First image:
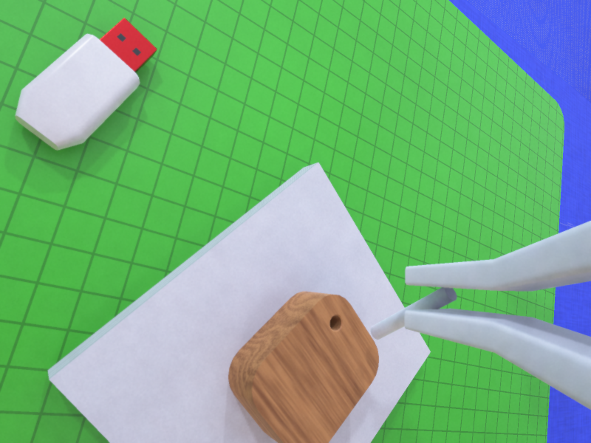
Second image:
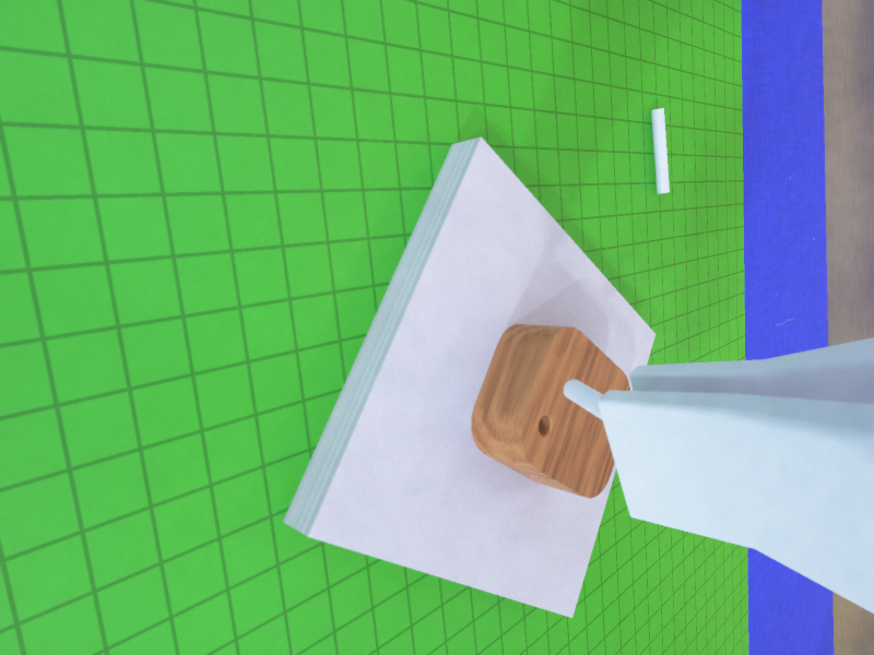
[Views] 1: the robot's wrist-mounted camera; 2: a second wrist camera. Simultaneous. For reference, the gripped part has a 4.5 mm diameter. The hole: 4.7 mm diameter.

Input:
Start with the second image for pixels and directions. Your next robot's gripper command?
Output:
Tilt the gripped part's back end 13.6° up in the image and 24.9° away from the camera, pivoting on its tip. Move the gripped part 9.3 mm down in the image and 3.3 mm away from the camera. Then slide it straight in.
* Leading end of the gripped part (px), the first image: x=375, y=332
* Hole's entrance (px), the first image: x=336, y=323
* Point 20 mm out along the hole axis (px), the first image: x=382, y=332
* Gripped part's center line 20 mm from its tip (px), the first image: x=422, y=307
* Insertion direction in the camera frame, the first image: [-0.55, 0.08, 0.83]
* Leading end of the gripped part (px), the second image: x=572, y=389
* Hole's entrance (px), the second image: x=545, y=425
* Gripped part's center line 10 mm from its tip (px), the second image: x=596, y=403
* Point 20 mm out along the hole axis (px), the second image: x=623, y=441
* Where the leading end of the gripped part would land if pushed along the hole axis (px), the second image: x=543, y=384
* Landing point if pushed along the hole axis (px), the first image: x=358, y=328
